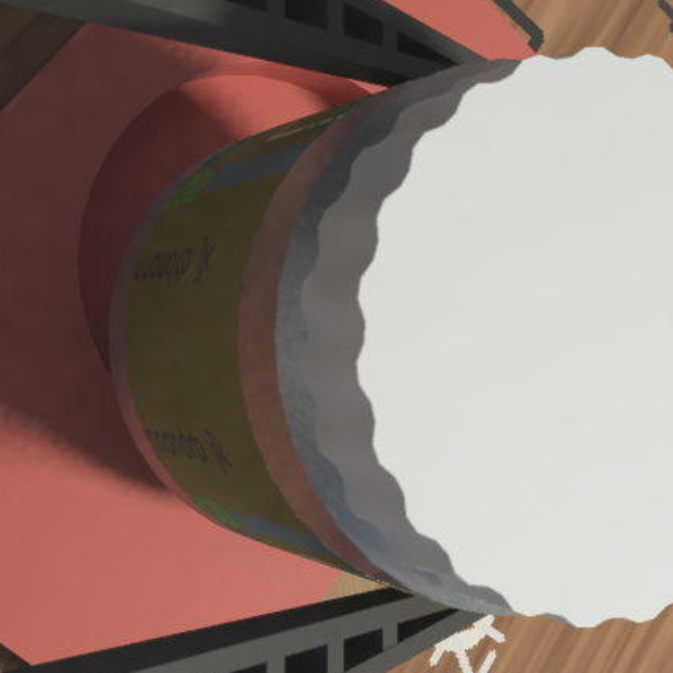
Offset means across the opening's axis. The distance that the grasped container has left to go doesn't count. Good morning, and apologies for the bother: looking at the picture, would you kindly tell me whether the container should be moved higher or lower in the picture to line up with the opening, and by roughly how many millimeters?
Higher, by 10 mm
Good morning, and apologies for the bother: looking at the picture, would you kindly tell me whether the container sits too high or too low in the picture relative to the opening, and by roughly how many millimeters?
Too low, by 10 mm
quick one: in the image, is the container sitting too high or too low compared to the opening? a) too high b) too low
b
